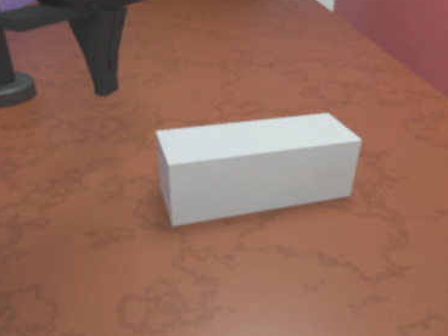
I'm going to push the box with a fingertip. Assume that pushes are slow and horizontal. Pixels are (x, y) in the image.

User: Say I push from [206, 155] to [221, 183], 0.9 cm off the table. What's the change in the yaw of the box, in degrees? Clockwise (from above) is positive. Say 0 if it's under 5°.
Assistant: -23
